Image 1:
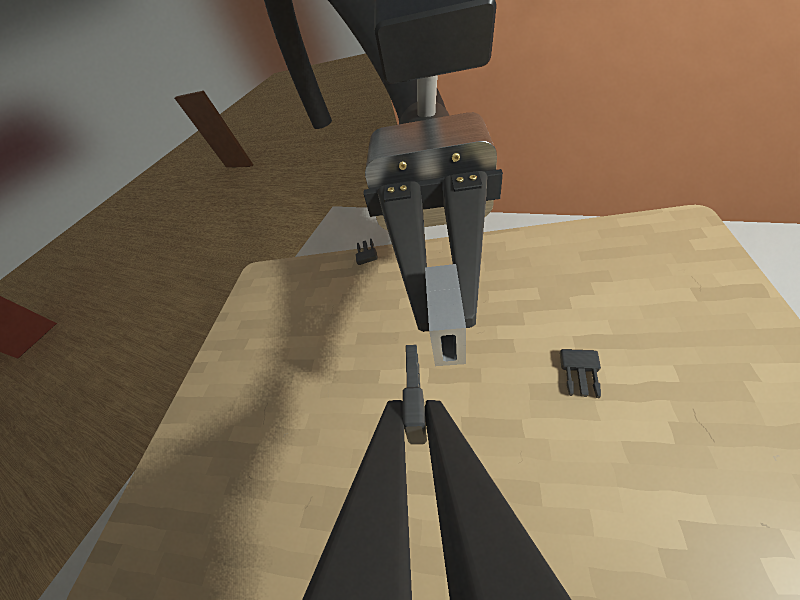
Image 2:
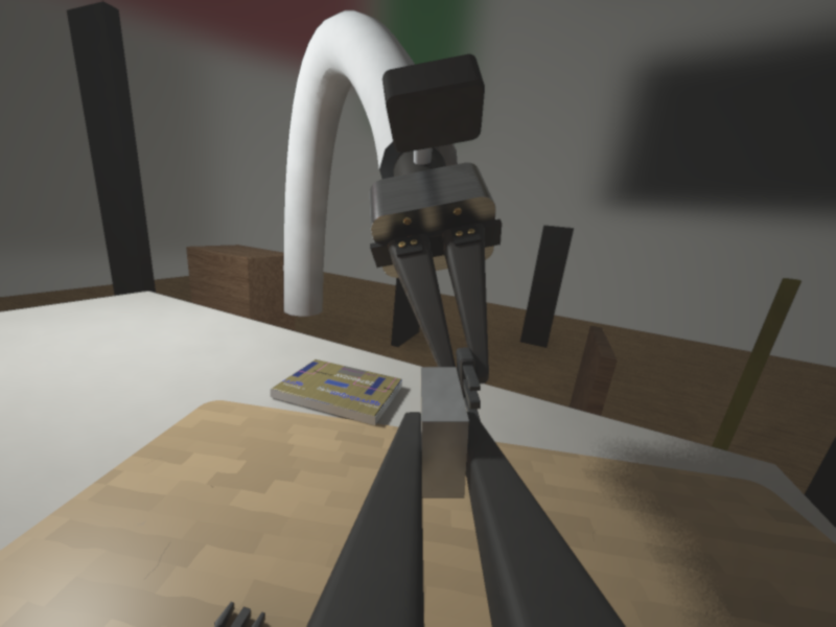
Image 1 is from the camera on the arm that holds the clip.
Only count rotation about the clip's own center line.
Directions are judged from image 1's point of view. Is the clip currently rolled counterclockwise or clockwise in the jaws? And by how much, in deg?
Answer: counterclockwise, 7°
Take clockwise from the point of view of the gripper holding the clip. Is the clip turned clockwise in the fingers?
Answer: no
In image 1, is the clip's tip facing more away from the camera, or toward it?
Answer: away
